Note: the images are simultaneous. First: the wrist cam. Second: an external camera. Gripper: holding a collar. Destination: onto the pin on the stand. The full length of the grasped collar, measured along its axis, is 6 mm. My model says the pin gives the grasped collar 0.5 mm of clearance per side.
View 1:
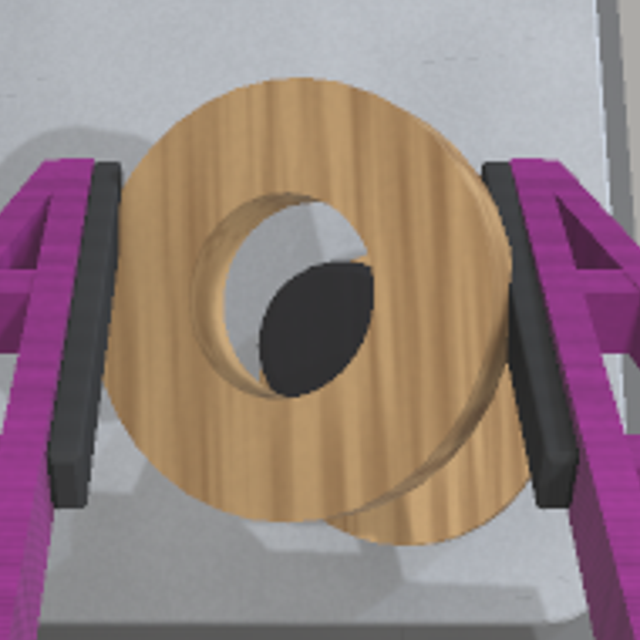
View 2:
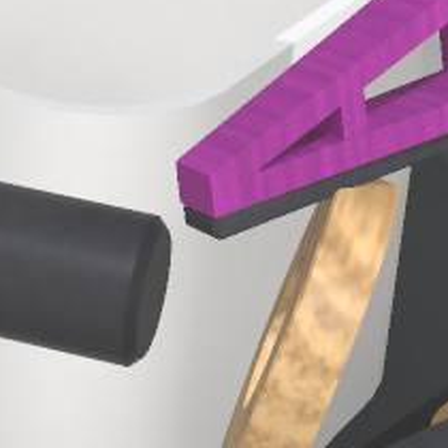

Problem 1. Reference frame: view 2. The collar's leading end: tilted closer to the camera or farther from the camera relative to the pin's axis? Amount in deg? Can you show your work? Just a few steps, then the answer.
If it were straight, the collar would be seen about 82° from end-on
It's seen about 93° from end-on
Its back end leans 93 - 82 = 11° farther from the camera, so its leading end points closer to the camera
Answer: 11° closer
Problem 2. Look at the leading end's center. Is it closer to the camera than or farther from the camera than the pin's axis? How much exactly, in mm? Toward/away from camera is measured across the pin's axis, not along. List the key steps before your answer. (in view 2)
View 2: leading end at [274, 329], pin at [154, 293]
View 1: leading end at [310, 300], pin at [337, 341]
Let g be the gap along the axis, d the offset away from view 2's camera, and s the offset downward in view 2
s ≈ 0.8 mm
In view 2 it looks 11.6 mm out along the axis: 0.98 g + 0.18 d = 11.6
In view 1 it looks -1.1 mm across the axis (down is positive): 0.98 d + 0.22 s = -1.1
Solving: g = 12.1 mm, d = -1.3 mm
Answer: 1.3 mm closer
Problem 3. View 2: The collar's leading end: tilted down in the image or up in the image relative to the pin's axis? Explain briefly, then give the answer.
Leading end at [274, 329]
10 mm back along its center line: [375, 372]
If it were straight, that would be at [380, 353]
The difference has a component of 19.8 px down in the image
At about 10.99 px/mm, that's 19.8 / 10.99 = 1.8 mm
Its back end leans asin(1.8 / 10) = 10° that way, so its leading end points up in the image
Answer: up
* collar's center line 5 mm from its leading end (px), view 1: [282, 295]
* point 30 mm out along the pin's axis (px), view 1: [262, 278]
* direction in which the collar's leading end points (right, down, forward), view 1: [0.45, 0.15, 0.88]
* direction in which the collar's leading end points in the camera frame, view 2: [-0.92, -0.37, 0.13]
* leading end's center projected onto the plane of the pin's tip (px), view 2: [150, 301]
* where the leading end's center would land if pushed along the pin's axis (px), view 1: [336, 323]
